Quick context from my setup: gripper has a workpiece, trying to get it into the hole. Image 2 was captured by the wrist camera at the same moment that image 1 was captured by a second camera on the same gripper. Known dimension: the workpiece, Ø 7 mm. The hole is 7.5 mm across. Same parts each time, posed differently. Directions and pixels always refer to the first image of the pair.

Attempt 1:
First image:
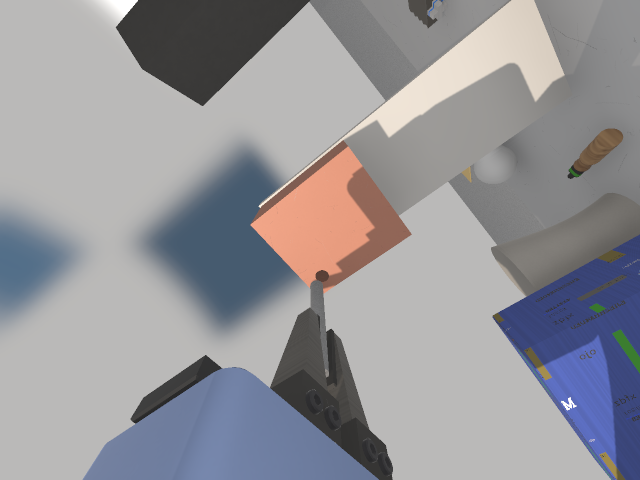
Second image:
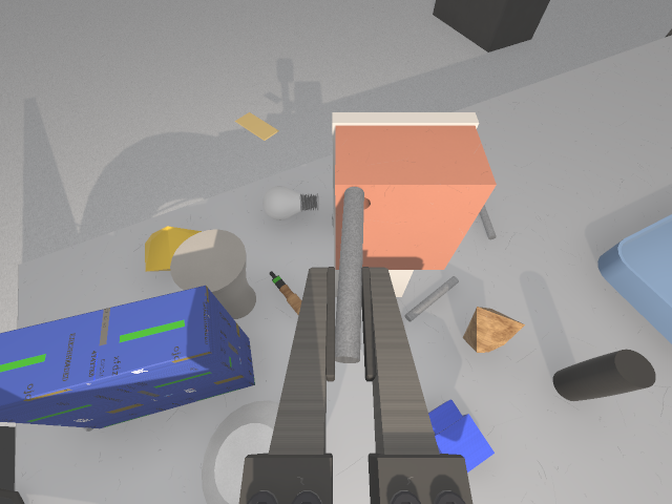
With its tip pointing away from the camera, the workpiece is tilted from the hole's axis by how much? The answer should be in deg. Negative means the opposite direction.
-4
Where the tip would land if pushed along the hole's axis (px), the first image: (316, 285)

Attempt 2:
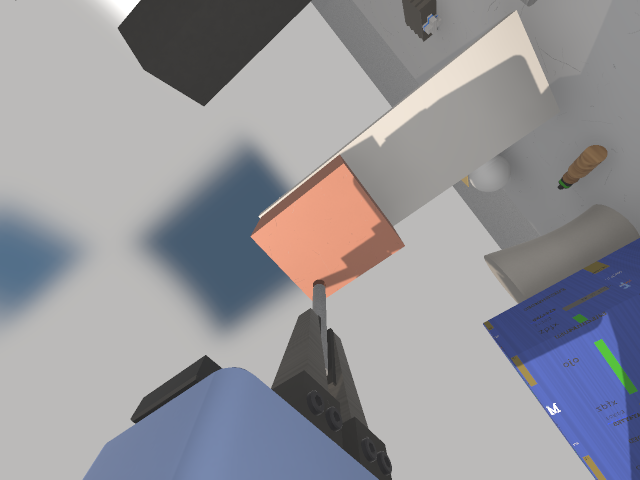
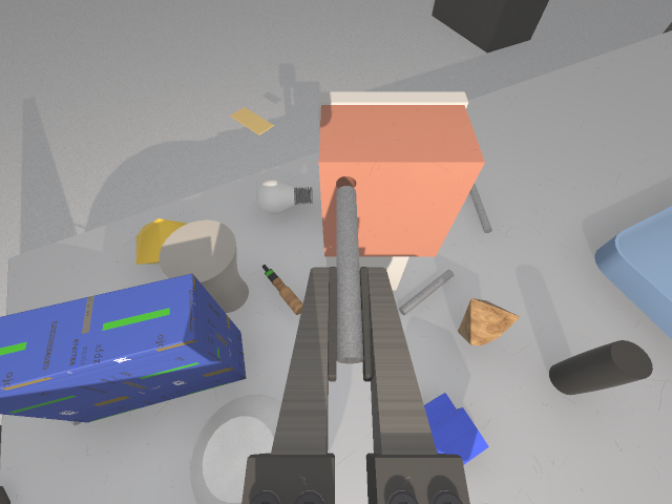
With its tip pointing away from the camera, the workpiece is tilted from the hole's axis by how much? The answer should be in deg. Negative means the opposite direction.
0
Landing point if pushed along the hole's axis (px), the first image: (319, 285)

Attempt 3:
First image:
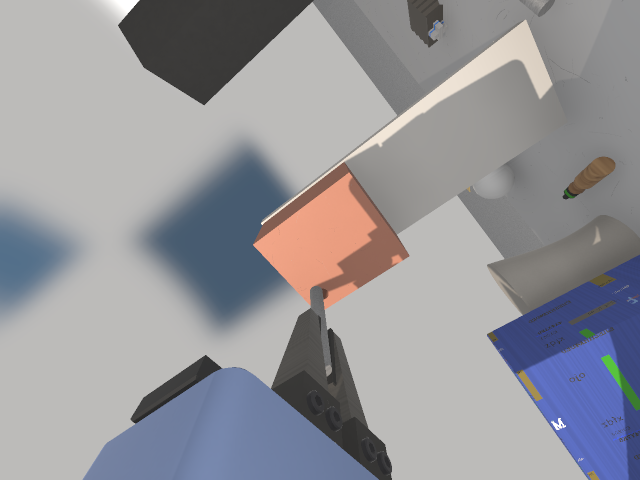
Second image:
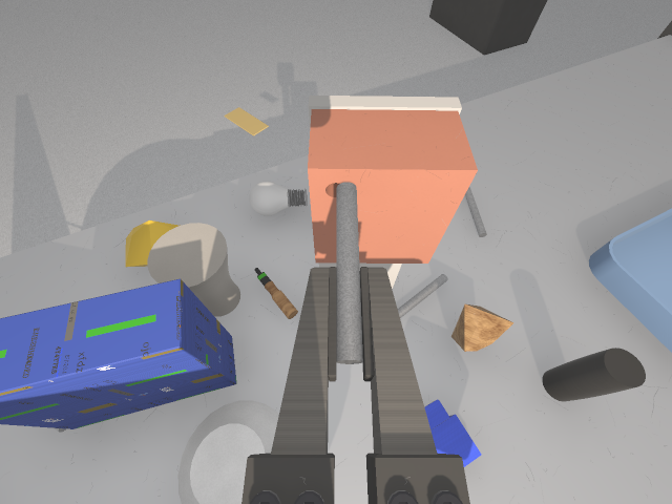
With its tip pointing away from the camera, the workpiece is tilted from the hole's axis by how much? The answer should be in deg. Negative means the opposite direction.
2
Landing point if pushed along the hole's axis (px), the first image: (316, 291)

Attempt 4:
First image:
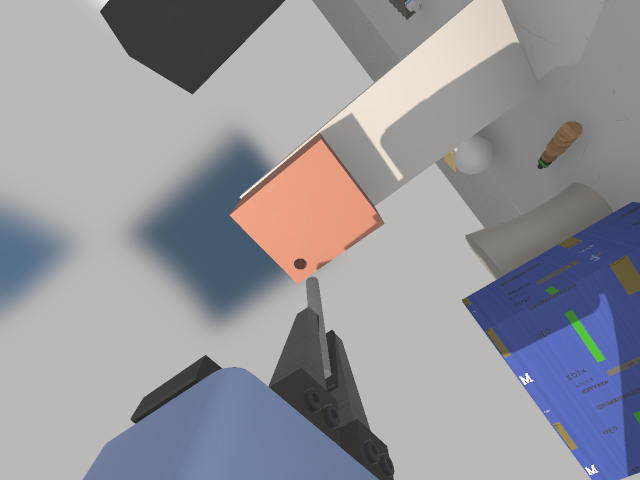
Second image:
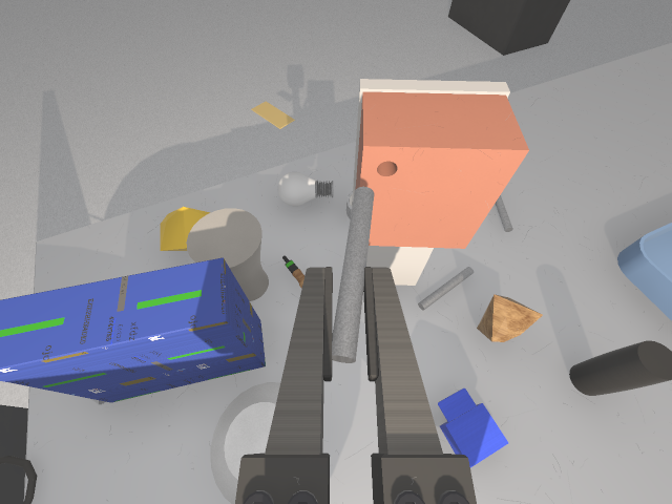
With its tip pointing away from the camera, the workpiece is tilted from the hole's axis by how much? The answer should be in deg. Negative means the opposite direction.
-5
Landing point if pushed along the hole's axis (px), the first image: (312, 271)
